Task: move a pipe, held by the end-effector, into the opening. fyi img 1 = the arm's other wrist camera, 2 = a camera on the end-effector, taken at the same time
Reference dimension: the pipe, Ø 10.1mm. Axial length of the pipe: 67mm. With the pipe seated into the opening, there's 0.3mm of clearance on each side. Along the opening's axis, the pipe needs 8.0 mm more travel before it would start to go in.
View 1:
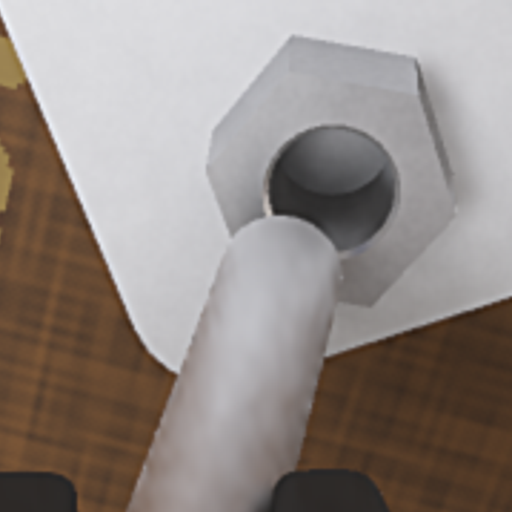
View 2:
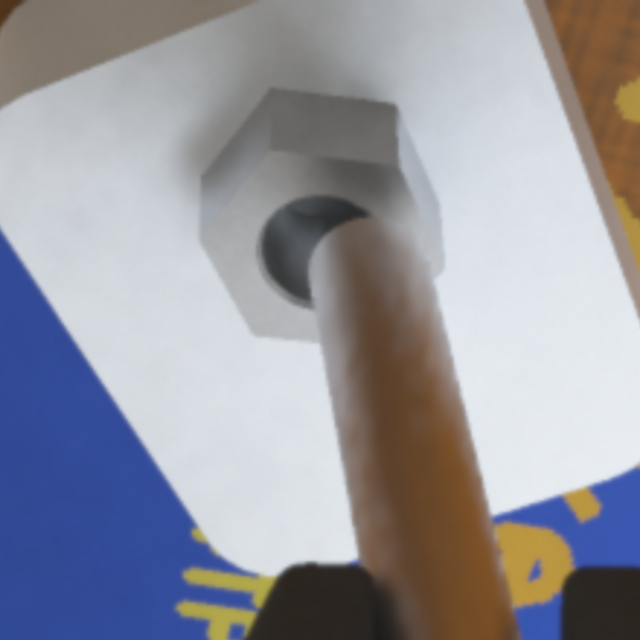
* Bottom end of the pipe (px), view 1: [281, 275]
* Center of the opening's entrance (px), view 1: [331, 194]
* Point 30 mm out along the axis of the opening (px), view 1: [326, 351]
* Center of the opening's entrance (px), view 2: [323, 254]
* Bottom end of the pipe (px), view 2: [369, 271]
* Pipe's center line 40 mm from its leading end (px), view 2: [440, 611]
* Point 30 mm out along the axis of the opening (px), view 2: [328, 486]
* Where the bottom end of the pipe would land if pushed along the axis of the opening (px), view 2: [366, 214]
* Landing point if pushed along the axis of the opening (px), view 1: [284, 236]
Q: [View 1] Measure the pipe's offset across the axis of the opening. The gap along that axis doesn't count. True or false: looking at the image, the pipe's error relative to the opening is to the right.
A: False
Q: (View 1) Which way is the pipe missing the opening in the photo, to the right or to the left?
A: It's missing it to the left.
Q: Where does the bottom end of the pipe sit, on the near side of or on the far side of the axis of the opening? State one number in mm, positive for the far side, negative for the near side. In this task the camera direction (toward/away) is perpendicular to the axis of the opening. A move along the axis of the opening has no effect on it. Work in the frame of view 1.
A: 4
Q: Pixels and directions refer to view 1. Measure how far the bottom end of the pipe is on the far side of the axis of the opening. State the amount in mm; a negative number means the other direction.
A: 4
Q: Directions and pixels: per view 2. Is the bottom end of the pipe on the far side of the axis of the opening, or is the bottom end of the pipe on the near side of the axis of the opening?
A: Near side
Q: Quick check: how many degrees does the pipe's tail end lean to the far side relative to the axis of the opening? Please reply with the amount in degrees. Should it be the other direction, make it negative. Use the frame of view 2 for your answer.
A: 0
